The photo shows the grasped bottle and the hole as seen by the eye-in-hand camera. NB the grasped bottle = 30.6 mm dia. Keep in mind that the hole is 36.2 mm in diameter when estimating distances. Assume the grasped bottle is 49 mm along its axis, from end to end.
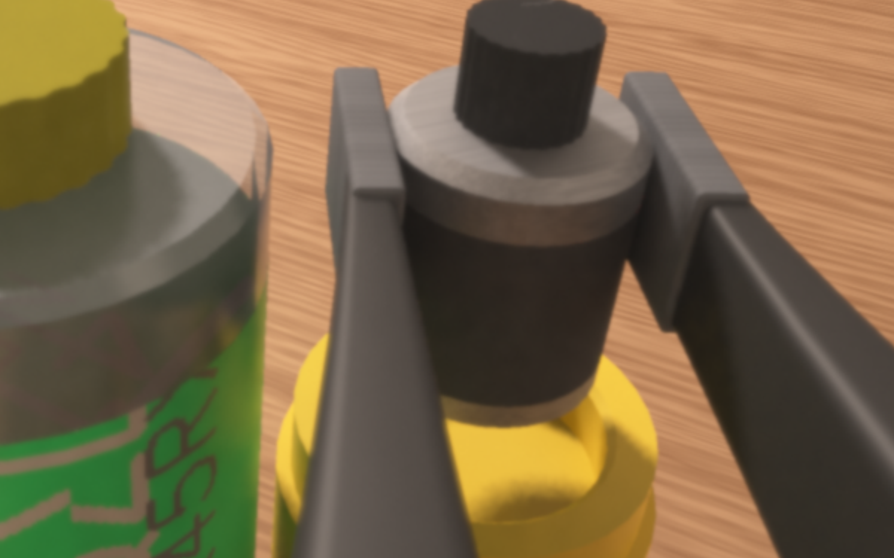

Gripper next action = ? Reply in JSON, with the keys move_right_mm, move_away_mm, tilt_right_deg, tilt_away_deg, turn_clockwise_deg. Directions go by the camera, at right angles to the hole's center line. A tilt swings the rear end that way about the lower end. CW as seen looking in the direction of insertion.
{"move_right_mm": 0.7, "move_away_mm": -1.8, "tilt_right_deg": 0, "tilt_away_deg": 0, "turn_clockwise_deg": 0}

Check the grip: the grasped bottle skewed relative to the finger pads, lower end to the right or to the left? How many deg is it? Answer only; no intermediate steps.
0 deg
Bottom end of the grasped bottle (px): (476, 355)
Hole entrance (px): (471, 411)
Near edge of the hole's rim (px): (453, 510)
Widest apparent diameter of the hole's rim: 273 px
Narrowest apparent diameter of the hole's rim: 184 px
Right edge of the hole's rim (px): (608, 441)
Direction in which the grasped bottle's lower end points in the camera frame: [-0.01, 0.84, 0.55]
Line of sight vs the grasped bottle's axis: 49 deg
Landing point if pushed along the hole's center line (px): (468, 401)
